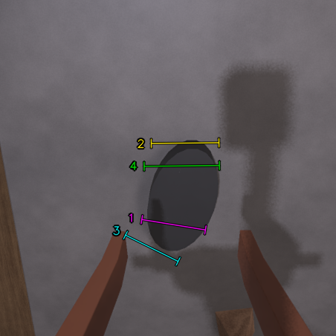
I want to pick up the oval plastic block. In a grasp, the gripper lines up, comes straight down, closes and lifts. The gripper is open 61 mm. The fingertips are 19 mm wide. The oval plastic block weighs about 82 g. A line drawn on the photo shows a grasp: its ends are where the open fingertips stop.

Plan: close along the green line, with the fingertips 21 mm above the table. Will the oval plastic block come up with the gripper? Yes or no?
No
